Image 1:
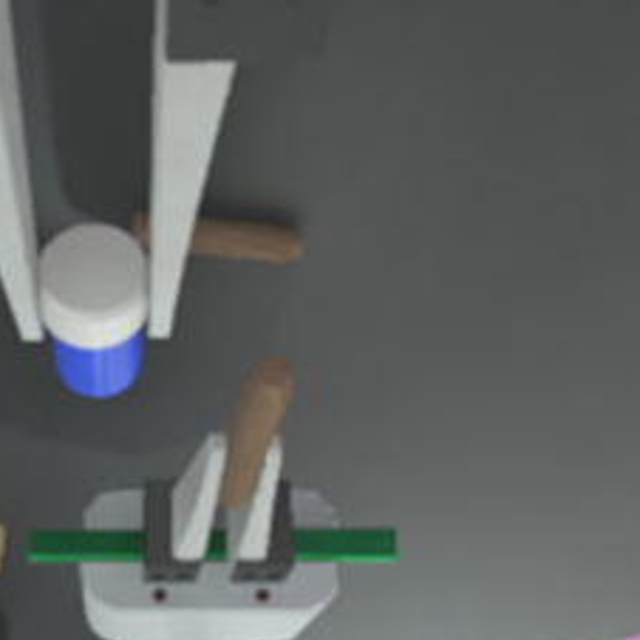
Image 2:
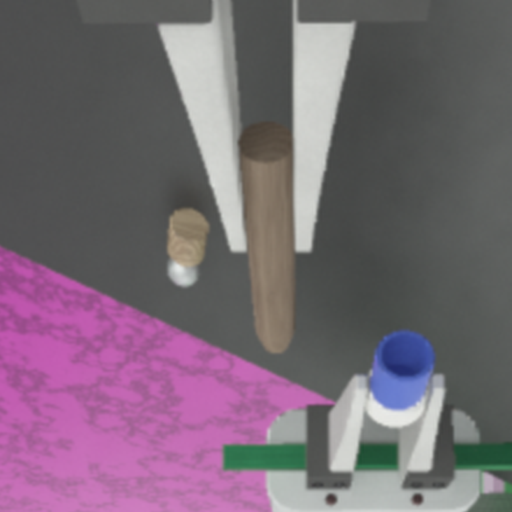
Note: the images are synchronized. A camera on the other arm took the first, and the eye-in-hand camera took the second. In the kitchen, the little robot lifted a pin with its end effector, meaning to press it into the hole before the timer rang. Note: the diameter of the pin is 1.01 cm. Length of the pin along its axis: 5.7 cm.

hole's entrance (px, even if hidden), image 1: (98, 361)
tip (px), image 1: (273, 370)
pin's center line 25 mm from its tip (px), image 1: (252, 432)
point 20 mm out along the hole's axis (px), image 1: (102, 418)
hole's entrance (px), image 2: (405, 355)
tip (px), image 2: (276, 342)
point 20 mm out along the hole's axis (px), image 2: (417, 307)
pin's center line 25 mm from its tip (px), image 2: (272, 272)
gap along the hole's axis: 5.1 mm
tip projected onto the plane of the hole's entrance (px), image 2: (276, 353)
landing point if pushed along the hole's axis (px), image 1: (278, 354)

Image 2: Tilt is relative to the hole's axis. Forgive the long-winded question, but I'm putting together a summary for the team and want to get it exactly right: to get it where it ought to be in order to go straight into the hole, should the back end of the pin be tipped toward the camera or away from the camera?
Toward
